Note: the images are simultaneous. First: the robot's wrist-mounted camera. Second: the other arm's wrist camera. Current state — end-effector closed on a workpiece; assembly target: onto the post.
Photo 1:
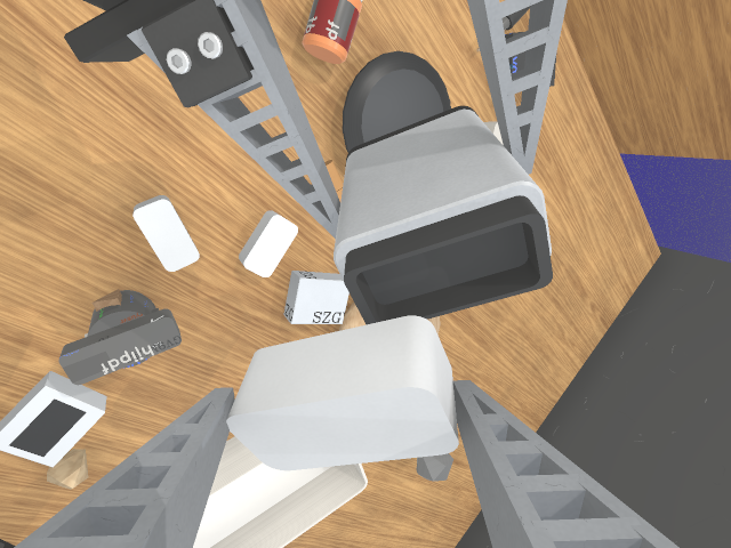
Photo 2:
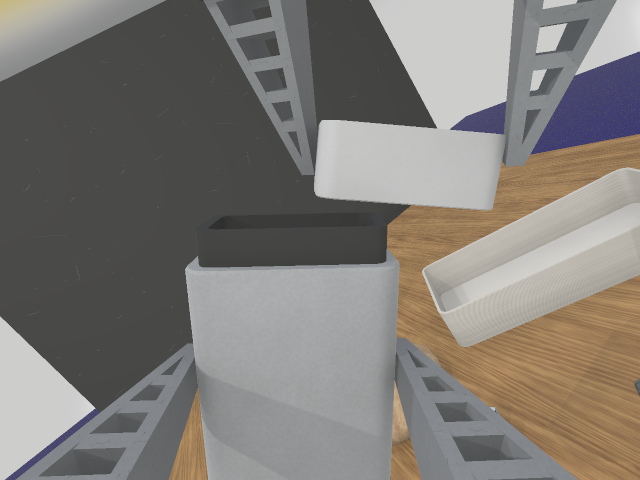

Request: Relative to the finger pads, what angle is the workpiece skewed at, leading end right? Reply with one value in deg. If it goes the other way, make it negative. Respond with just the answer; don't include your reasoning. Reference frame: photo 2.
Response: -8
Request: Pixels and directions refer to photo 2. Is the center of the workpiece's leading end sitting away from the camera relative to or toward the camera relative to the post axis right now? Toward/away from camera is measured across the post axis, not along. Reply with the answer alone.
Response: Away
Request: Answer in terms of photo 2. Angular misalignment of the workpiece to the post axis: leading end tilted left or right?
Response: Left
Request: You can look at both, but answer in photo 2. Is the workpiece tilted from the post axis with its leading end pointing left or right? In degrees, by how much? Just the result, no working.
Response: Left, 5°
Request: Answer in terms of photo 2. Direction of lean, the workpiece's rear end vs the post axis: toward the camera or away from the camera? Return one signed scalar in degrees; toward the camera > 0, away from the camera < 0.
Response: -1
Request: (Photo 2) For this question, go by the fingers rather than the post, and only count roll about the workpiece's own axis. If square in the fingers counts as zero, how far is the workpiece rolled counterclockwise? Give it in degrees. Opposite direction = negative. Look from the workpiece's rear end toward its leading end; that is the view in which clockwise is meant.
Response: +22
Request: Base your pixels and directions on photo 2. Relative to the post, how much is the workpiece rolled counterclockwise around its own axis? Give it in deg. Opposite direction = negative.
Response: +1
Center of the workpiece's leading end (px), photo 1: (350, 364)
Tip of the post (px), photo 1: (447, 279)
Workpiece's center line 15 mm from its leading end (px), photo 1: (340, 421)
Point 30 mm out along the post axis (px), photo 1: (479, 402)
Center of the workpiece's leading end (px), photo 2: (397, 198)
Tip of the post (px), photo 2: (293, 220)
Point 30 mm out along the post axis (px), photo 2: (288, 81)
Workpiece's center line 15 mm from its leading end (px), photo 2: (404, 142)
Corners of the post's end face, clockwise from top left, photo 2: (191, 230), (215, 215), (373, 212), (390, 226)
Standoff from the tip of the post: 2.7 mm
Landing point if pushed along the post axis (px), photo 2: (396, 208)
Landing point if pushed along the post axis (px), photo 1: (350, 356)
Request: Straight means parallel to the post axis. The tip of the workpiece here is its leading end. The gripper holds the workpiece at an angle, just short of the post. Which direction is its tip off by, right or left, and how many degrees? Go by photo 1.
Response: Right, 5 degrees
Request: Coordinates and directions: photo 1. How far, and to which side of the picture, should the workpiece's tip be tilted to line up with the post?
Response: 5° to the left
